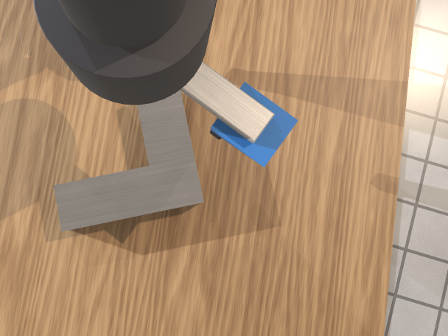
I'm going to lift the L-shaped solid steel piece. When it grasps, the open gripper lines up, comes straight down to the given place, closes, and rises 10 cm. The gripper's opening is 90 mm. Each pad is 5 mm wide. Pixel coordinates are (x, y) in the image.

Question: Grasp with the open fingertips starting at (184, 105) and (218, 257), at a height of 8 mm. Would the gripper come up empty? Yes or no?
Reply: Yes
